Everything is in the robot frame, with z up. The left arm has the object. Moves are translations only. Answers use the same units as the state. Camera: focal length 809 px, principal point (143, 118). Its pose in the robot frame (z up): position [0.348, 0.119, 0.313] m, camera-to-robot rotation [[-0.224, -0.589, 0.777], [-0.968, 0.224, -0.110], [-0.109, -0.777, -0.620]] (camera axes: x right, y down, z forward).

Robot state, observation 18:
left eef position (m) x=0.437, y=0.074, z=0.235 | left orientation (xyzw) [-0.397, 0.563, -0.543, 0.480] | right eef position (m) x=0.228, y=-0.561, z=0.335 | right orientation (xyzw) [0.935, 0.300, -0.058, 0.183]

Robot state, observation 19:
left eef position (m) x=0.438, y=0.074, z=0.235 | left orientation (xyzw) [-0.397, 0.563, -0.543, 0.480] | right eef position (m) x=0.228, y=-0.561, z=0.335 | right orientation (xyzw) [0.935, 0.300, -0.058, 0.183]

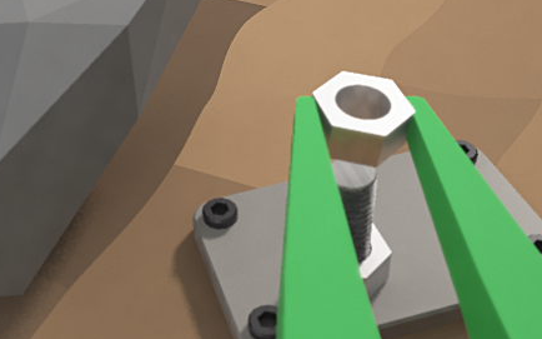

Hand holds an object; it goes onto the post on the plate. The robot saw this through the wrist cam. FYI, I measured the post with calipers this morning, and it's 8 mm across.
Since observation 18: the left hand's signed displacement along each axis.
x=0.001, y=0.000, z=0.000

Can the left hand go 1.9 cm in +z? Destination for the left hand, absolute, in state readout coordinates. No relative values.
x=0.438, y=0.074, z=0.254
